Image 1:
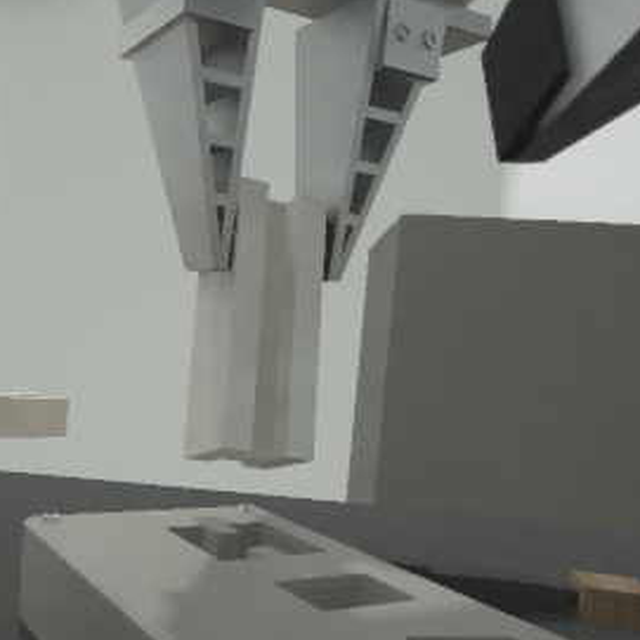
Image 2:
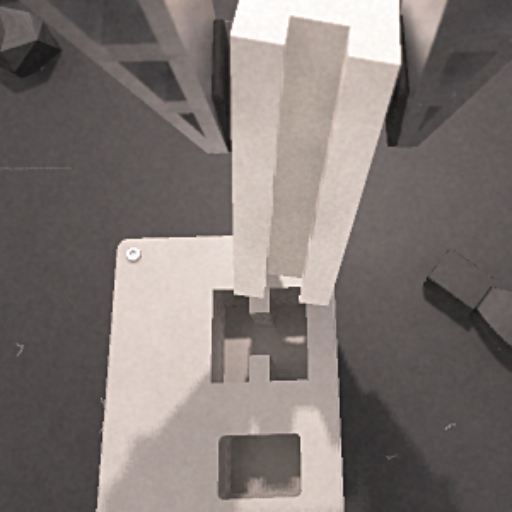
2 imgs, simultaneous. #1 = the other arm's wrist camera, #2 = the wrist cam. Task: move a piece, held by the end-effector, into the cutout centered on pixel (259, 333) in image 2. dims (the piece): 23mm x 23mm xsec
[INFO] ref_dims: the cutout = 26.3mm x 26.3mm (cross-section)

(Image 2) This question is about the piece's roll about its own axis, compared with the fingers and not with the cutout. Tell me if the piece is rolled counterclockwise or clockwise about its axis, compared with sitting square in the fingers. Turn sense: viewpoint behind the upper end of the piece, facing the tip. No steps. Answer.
clockwise

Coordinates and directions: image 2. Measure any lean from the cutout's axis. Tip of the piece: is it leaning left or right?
Left.

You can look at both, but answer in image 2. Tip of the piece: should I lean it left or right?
Right.

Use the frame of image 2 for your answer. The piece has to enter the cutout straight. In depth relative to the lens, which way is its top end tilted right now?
Away from the lens

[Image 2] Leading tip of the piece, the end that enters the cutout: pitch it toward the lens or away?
Away

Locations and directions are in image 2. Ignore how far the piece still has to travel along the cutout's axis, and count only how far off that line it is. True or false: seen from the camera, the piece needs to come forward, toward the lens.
True

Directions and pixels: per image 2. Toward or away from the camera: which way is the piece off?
Away from the camera

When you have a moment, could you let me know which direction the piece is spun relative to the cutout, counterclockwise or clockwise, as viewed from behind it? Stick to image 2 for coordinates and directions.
Clockwise

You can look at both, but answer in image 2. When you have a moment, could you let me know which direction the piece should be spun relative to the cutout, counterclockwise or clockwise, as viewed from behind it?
Counterclockwise

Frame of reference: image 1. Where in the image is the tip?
(246, 459)

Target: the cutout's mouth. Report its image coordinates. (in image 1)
(243, 539)

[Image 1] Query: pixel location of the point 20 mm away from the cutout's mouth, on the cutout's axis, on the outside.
(250, 448)

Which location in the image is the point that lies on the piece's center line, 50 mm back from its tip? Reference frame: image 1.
(259, 261)

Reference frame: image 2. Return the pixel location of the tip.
(285, 262)

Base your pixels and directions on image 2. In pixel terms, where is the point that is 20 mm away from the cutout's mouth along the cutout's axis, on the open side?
(249, 315)

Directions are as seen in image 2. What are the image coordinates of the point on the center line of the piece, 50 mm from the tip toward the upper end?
(309, 90)

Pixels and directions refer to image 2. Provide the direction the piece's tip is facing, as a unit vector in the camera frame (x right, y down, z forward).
[-0.15, 0.51, 0.85]

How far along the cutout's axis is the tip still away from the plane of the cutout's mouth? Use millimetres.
14.8 mm

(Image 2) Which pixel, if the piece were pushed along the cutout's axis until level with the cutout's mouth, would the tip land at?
(289, 280)

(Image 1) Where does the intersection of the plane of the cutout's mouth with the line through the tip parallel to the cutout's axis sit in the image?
(241, 520)
